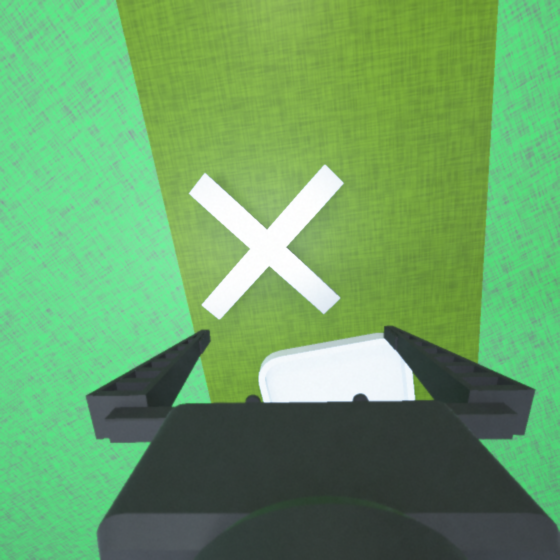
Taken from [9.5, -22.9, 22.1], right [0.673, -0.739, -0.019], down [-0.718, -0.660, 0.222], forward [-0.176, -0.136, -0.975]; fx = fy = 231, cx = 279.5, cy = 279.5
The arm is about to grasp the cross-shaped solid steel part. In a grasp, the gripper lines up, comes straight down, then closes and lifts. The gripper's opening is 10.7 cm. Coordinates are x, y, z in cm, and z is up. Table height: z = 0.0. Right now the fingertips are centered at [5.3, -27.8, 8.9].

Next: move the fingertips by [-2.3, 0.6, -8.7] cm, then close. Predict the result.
A finger hits the cross-shaped solid steel part on the way in.
